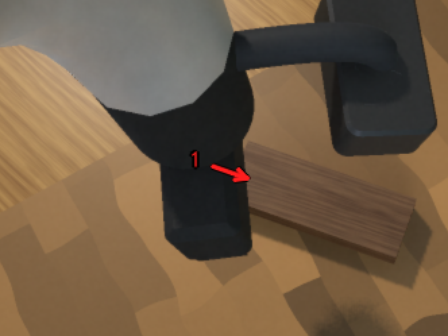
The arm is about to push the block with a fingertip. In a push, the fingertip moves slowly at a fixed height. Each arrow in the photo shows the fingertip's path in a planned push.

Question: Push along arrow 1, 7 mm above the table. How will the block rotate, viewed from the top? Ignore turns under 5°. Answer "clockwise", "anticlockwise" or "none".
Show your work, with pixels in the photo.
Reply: The push goes from (213, 166) to (246, 178).
In the photo, it goes mostly right.
The center of mass is at (321, 202).
The push's line passes through the center of mass.
Pushing right, through the center of mass, slides it with almost no turn.
Answer: none
